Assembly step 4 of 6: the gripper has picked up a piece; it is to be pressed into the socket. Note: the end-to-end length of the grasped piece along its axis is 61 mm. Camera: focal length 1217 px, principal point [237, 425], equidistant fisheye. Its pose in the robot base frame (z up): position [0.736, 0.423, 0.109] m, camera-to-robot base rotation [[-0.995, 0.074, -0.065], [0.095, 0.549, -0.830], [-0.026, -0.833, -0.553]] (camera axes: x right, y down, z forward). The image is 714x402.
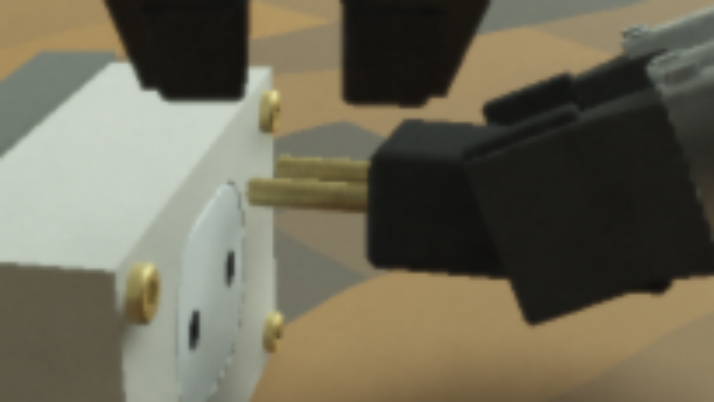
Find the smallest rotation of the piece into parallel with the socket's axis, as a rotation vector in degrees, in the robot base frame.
[0, -1, 0]

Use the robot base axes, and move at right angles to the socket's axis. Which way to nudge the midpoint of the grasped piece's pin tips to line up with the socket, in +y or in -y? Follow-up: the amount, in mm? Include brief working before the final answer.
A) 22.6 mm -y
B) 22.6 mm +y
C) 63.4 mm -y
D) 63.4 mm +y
Move down in the image ≈ 17.9 mm, along [0.14, 0.40, -0.90]
Move away from the camera ≈ -18.2 mm, along [-0.31, -0.85, -0.43]
y: 17.9 × 0.4 + -18.2 × -0.85 = 22.6 mm
So: B

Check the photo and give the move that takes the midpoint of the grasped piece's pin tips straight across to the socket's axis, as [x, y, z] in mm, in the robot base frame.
[8.1, 22.7, -8.4]

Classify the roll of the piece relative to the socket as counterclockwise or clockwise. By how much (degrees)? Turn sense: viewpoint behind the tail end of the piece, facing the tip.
Clockwise, 11°

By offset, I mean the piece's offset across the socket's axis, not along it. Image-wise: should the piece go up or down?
Down

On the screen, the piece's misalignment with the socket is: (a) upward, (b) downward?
(a) upward

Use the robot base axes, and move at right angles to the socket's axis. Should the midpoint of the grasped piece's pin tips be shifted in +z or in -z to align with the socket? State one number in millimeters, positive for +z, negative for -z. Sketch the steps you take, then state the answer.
Move down in the image ≈ 17.9 mm, along [0.14, 0.40, -0.90]
Move away from the camera ≈ -18.2 mm, along [-0.31, -0.85, -0.43]
z: 17.9 × -0.9 + -18.2 × -0.43 = -8.3 mm
So: -8.3

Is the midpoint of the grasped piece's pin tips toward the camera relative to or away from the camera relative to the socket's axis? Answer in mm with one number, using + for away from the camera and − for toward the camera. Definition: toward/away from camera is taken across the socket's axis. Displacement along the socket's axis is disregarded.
+18.2

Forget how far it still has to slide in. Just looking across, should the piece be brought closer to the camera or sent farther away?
closer

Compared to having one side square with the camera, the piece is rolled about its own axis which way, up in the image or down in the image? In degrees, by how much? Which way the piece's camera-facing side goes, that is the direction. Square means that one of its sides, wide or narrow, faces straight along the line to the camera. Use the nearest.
Down, 11°

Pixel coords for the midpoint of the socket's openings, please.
[213, 298]

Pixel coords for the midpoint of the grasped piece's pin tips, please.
[263, 179]

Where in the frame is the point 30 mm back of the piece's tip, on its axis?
[459, 193]

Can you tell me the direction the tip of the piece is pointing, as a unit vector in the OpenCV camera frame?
[-0.97, -0.10, 0.22]

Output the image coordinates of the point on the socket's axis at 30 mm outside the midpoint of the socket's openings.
[427, 319]

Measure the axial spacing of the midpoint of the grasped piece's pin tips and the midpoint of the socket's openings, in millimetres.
1.7 mm

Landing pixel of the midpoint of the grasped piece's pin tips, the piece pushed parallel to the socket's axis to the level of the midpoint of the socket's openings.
[252, 178]
